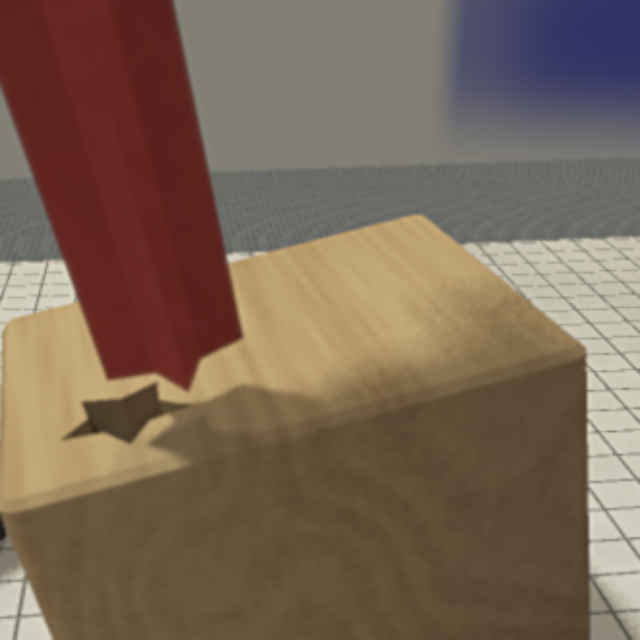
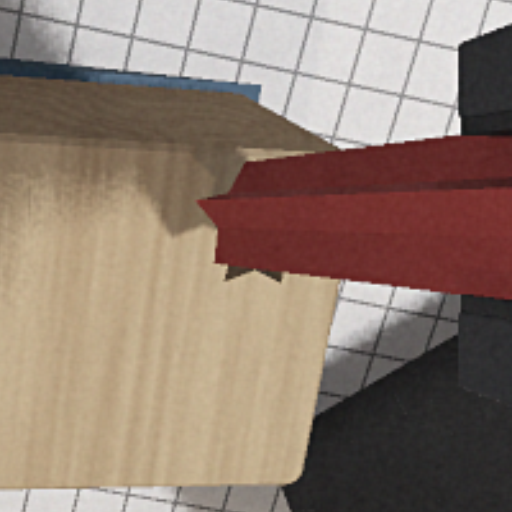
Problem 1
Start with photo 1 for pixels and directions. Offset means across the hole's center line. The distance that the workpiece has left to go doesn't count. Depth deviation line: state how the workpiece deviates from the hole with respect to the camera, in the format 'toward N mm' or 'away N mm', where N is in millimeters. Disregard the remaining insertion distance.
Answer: toward 7 mm
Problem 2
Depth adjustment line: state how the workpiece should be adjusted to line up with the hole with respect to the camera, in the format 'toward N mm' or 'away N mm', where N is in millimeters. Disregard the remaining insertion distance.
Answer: away 7 mm
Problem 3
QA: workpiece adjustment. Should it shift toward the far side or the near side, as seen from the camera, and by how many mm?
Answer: Far side, 7 mm
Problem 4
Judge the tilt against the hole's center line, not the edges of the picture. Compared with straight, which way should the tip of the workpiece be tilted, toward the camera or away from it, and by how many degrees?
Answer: Toward the camera, 18.0°
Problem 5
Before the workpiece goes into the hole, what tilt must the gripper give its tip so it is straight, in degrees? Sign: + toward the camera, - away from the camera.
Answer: +18.0°
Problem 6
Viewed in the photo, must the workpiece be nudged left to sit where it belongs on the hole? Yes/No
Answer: Yes
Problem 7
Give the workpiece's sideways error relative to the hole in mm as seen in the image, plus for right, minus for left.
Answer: +8 mm
